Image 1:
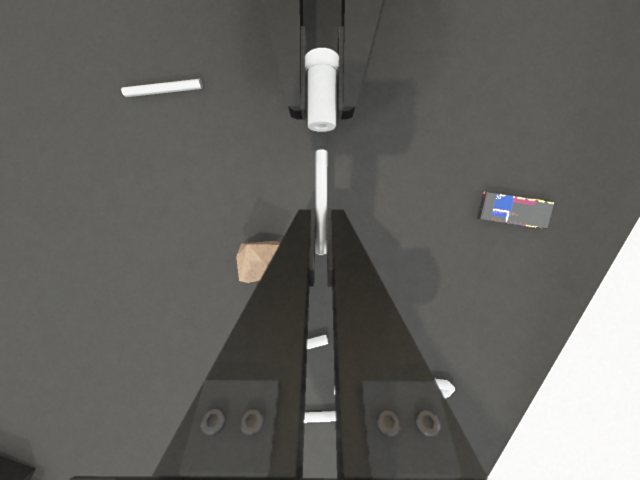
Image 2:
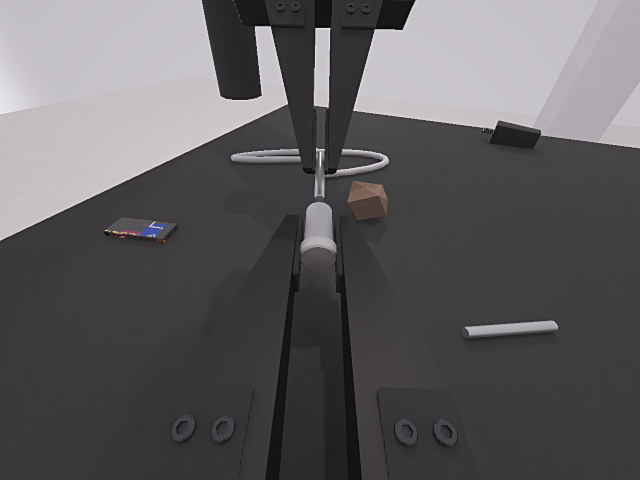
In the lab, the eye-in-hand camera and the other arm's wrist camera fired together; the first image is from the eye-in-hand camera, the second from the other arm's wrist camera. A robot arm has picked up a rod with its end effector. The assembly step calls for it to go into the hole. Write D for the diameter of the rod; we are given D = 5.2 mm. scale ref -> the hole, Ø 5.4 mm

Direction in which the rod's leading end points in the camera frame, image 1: [0.00, -1.00, -0.06]
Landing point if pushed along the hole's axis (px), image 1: [321, 126]
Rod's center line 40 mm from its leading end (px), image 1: [321, 240]
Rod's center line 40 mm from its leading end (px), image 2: [320, 160]
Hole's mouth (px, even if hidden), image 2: [319, 212]
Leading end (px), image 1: [321, 151]
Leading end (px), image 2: [319, 199]
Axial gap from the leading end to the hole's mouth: 11 mm
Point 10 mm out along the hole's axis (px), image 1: [321, 149]
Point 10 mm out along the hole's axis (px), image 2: [319, 199]
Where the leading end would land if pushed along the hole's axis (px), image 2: [319, 212]
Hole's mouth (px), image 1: [321, 126]
